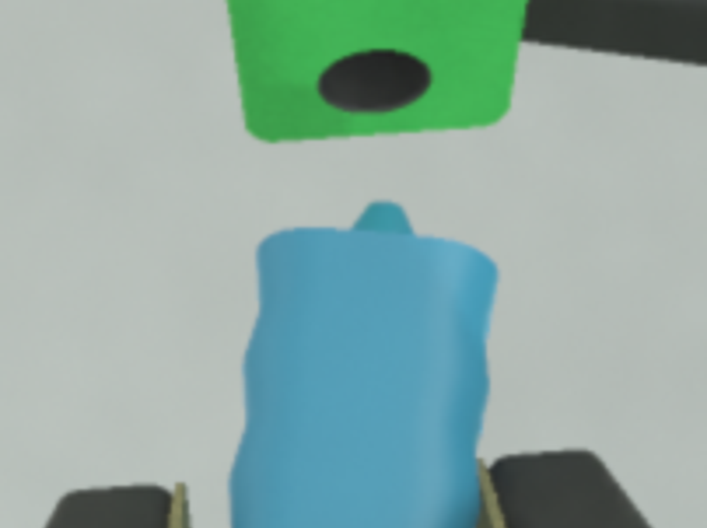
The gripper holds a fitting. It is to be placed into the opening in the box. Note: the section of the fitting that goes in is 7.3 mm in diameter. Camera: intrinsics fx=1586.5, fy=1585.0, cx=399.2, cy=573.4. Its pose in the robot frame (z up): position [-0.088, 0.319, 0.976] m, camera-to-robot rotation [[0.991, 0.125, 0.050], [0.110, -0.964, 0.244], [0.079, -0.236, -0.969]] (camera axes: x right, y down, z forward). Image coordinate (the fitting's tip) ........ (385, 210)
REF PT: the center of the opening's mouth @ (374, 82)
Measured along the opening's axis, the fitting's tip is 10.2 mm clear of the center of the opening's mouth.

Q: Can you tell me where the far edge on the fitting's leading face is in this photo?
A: (386, 219)

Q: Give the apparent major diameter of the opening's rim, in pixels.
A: 106 px

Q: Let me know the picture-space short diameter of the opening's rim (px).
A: 59 px

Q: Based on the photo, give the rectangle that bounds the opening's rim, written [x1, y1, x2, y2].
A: [321, 51, 427, 111]

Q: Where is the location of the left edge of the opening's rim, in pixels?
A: (321, 88)

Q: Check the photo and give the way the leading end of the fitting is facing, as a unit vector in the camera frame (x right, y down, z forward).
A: [0.09, -0.96, 0.26]

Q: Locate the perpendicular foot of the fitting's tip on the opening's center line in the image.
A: (386, 201)

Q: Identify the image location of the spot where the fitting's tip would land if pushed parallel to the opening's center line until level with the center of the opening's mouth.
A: (373, 93)

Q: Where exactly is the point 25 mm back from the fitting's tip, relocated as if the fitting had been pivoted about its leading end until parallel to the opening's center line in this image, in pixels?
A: (415, 520)

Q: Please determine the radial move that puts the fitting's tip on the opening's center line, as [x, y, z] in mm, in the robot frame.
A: [0.0, 0.0, 1.4]

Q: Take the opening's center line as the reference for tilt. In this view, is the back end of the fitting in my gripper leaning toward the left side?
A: Yes

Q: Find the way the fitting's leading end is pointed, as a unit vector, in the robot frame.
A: [-0.02, 1.00, -0.02]

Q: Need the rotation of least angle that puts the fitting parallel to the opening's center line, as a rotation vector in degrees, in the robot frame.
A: [-1, 0, 10]
